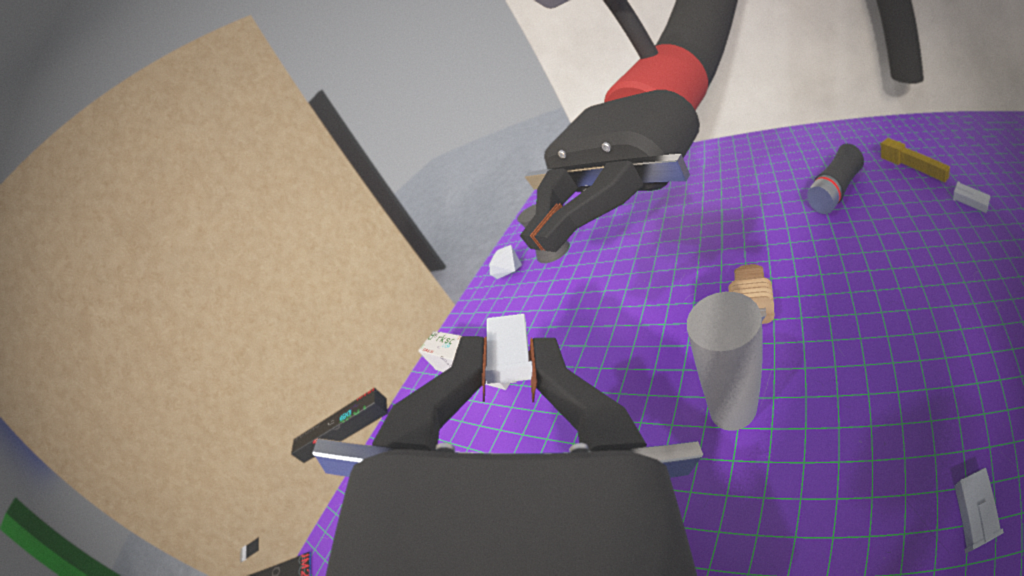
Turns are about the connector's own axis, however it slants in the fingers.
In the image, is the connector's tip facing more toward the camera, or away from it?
Away
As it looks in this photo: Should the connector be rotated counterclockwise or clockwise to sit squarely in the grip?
Clockwise
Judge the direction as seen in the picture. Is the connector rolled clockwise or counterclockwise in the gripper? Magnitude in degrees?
Counterclockwise, 10 degrees
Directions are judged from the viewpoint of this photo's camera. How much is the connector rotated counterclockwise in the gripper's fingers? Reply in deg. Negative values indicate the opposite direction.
10
